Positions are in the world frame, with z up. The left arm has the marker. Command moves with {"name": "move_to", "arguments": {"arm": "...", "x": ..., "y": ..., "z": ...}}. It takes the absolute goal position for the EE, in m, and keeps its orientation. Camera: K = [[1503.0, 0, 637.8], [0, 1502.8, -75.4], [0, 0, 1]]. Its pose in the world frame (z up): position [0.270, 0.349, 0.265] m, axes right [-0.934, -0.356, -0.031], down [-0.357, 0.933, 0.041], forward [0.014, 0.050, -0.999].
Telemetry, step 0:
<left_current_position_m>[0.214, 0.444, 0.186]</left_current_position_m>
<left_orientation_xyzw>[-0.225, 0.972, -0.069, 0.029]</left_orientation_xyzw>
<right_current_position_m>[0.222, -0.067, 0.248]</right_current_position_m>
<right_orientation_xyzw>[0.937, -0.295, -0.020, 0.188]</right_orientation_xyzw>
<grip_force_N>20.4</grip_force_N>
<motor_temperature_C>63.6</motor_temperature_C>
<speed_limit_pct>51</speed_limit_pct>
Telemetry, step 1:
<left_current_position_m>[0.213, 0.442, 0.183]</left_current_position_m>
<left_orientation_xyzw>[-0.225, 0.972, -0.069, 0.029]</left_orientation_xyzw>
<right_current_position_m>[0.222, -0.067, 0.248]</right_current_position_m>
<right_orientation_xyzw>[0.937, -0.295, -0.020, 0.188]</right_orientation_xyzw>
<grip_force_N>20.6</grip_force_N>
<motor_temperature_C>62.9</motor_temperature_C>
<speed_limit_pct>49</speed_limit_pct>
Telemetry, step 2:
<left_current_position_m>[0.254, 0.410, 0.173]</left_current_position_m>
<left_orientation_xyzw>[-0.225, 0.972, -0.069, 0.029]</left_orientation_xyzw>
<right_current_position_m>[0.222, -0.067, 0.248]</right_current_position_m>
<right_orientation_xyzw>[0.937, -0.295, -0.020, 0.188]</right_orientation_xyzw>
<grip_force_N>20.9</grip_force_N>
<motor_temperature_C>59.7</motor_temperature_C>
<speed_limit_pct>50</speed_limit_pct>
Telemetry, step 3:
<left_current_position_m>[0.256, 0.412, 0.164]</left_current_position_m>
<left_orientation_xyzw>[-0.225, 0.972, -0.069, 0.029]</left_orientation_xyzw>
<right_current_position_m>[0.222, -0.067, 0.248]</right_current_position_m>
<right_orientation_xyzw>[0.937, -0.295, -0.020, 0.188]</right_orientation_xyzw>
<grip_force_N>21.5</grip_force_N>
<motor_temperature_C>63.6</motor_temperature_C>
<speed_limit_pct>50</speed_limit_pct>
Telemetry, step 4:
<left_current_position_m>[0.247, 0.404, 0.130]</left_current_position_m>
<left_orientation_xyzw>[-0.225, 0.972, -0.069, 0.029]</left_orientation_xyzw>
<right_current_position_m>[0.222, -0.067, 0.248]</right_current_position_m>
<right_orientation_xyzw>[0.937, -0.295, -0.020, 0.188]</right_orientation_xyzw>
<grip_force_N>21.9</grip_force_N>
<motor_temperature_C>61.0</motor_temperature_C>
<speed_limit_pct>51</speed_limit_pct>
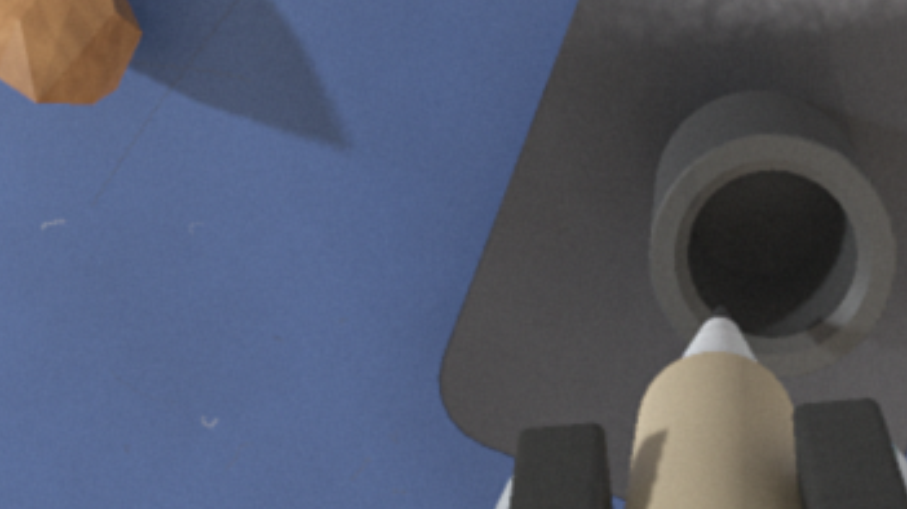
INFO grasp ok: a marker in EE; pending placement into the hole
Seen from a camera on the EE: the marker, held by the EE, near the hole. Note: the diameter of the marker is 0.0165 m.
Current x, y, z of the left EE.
[0.247, 0.404, 0.130]
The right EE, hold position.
{"name": "move_to", "arguments": {"arm": "right", "x": 0.222, "y": -0.067, "z": 0.248}}
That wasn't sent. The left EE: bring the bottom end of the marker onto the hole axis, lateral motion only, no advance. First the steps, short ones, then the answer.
Now at [0.247, 0.404, 0.130]
Move by [-0.005, -0.008, 0.000]
x: 0.247 - 0.005 = 0.242
y: 0.404 - 0.008 = 0.396
z: 0.130 + 0.000 = 0.130
Final answer: {"name": "move_to", "arguments": {"arm": "left", "x": 0.242, "y": 0.396, "z": 0.130}}
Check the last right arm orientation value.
[0.937, -0.295, -0.020, 0.188]
